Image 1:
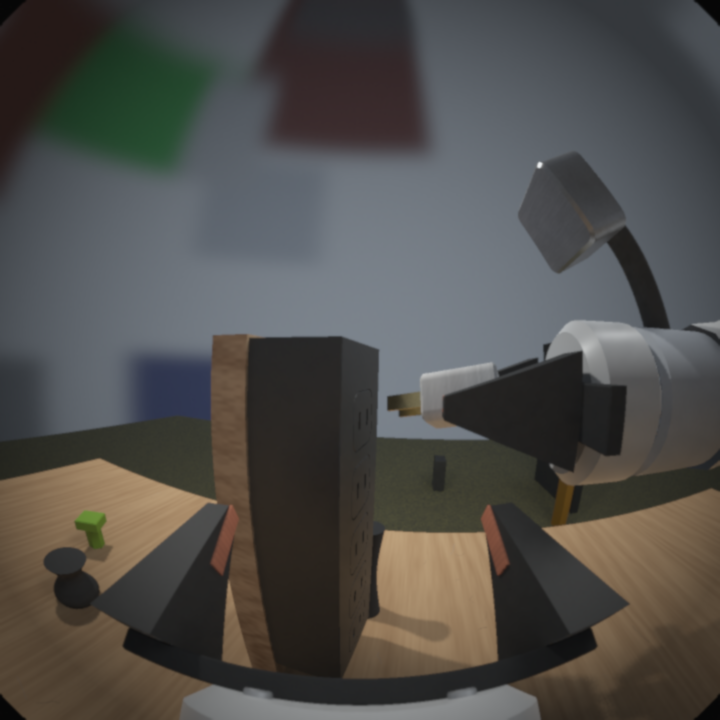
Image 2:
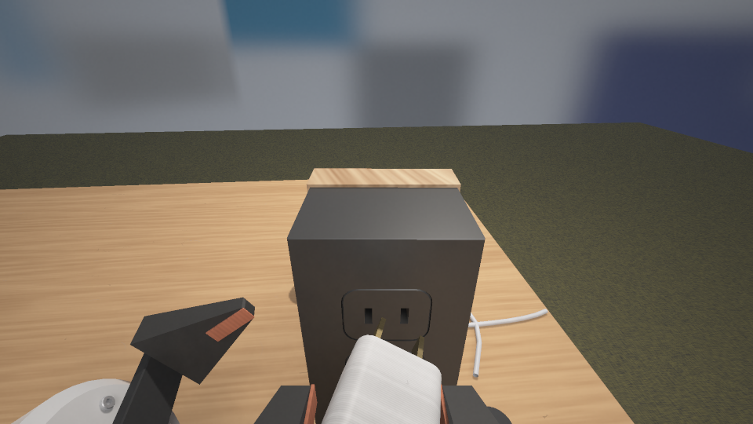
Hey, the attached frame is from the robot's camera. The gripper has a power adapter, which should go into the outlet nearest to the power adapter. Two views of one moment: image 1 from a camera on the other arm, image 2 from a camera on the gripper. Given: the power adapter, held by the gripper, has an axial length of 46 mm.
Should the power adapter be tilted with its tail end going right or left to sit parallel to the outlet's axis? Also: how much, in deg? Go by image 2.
Right, 12 deg
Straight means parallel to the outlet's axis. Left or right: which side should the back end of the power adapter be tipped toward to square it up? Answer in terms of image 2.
Right
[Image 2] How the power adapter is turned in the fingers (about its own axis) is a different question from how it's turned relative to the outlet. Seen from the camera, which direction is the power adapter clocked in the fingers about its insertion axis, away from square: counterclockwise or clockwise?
clockwise
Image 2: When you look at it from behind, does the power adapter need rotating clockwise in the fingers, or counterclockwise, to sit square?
counterclockwise
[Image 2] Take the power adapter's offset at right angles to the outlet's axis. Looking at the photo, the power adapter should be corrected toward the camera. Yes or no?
No
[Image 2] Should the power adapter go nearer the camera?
No
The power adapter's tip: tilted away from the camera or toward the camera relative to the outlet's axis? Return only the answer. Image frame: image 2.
Away
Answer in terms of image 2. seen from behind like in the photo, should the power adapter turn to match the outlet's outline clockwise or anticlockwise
anticlockwise
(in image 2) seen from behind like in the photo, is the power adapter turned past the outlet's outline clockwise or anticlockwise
clockwise
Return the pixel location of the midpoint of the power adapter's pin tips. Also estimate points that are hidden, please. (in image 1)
[393, 407]
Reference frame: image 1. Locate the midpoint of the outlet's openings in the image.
[363, 419]
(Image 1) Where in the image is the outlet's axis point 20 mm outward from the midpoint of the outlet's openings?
[409, 421]
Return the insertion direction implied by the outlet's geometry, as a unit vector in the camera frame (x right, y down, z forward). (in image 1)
[-0.96, -0.02, 0.27]
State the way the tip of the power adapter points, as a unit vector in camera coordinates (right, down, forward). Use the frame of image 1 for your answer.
[-0.87, 0.17, 0.46]
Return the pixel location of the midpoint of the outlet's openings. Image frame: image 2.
[386, 316]
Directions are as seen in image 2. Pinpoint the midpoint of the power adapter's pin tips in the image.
[399, 333]
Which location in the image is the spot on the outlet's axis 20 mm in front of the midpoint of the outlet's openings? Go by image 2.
[388, 368]
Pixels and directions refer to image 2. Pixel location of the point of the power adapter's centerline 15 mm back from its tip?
[390, 371]
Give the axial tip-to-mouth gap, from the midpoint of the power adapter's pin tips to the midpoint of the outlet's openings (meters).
0.0122 m
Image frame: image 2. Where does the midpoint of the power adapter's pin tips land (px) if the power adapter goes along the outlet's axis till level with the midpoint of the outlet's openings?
[397, 304]
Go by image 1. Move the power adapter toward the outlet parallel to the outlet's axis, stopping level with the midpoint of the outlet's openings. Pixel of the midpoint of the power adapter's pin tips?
[365, 405]
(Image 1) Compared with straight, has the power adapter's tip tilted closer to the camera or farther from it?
Farther from the camera.
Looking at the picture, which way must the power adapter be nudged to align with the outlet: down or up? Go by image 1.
Down
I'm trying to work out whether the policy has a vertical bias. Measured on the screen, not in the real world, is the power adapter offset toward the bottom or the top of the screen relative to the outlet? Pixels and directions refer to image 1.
Top
